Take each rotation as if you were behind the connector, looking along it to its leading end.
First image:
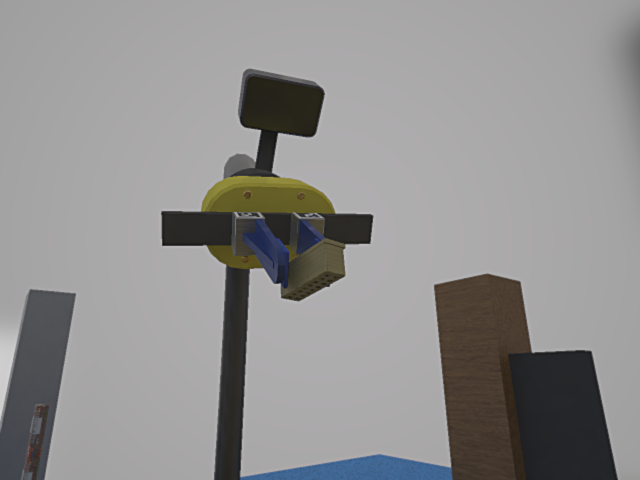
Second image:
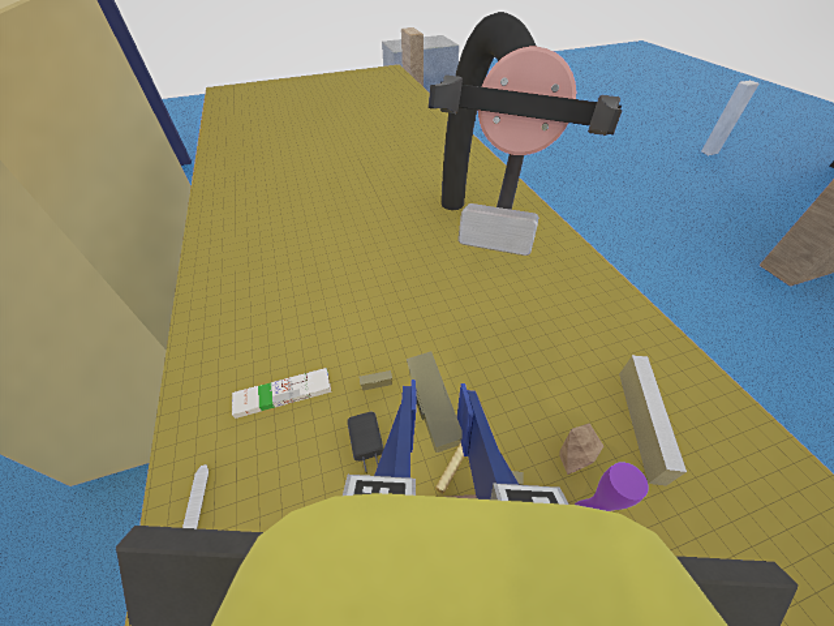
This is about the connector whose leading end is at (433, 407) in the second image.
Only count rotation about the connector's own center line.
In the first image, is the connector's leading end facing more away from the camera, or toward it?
toward
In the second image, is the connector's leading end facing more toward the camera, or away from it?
away
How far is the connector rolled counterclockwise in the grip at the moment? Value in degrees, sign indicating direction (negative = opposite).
21
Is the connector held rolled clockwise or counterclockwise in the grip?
counterclockwise
